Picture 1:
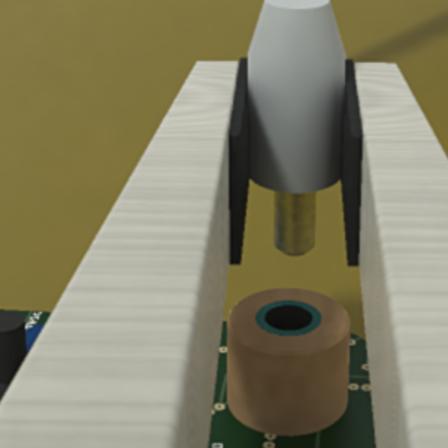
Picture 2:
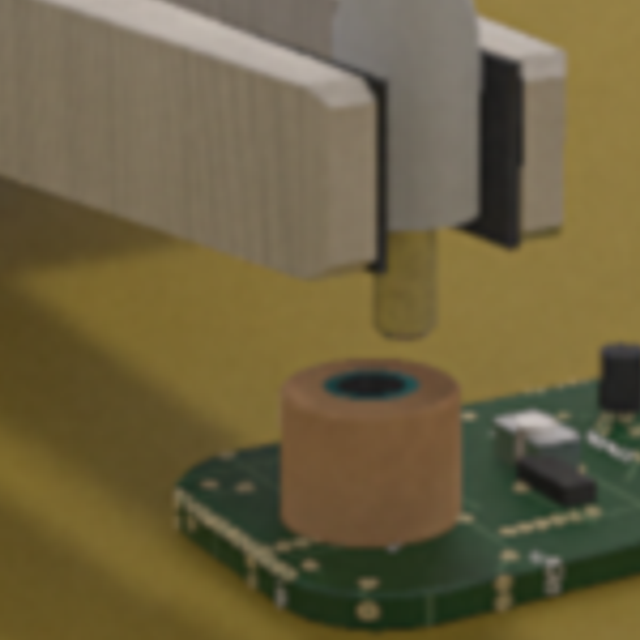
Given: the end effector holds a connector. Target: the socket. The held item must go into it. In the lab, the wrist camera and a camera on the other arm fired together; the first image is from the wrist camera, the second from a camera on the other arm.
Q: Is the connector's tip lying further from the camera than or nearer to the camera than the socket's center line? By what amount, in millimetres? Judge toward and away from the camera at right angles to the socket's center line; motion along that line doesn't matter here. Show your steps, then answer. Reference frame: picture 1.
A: Picture 1: tip at (294, 249), socket at (288, 317)
Picture 2: tip at (404, 333), socket at (371, 385)
Let g be the gap along the axis, d the offset away from picture 1's camera, and s the offset to the right in picture 1
s ≈ 0.6 mm
In picture 1 it looks 8.8 mm out along the axis: 0.85 g + 0.52 d = 8.8
In picture 2 it looks 4.4 mm out along the axis: 0.94 g - 0.28 d - 0.18 s = 4.4
Solving: g = 6.6 mm, d = 6.1 mm
So: further, 6.1 mm
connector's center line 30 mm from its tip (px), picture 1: (296, 31)
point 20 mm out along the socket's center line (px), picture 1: (290, 175)
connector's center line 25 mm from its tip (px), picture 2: (406, 48)
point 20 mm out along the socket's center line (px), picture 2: (370, 166)
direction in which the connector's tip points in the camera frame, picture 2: [-0.04, 0.96, 0.28]
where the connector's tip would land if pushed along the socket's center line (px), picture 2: (404, 406)
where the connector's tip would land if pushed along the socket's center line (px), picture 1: (293, 293)
